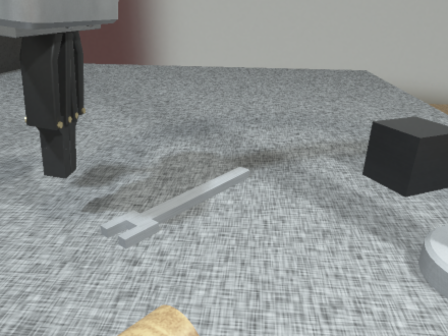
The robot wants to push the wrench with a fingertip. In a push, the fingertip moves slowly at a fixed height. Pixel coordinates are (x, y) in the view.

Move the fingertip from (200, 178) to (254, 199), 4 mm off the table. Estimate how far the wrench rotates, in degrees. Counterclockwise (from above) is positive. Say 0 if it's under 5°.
-37
